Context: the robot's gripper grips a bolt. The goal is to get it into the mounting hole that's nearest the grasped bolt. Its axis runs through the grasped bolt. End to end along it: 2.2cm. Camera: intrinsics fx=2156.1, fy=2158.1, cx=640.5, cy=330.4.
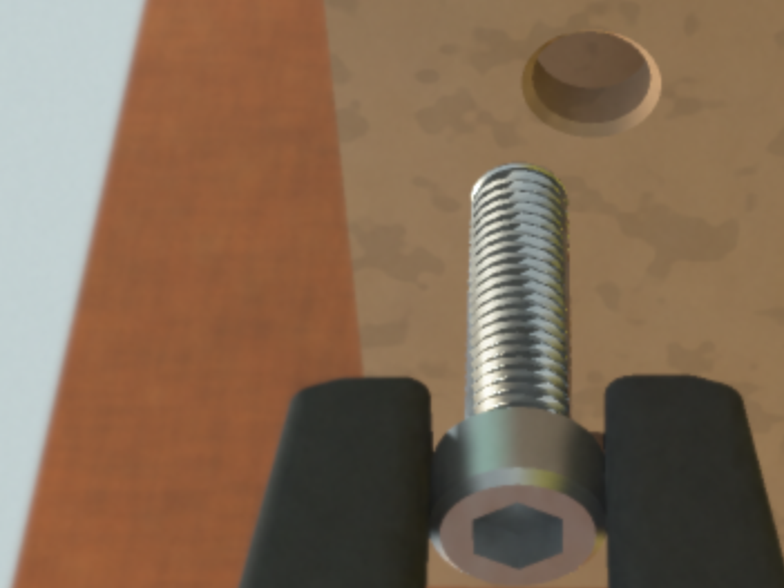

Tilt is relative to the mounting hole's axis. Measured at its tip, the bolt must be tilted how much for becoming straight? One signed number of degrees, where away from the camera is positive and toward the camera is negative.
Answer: -2°

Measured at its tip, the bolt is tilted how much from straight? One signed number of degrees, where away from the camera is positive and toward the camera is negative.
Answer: +2°

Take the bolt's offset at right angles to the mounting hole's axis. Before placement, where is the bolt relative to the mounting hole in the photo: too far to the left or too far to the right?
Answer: It's too far to the left.

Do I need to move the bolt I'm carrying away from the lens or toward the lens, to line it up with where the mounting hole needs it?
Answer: I need to move it toward the lens.

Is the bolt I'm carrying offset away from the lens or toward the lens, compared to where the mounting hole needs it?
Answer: It's offset away from the lens.

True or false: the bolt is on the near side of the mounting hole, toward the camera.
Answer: False
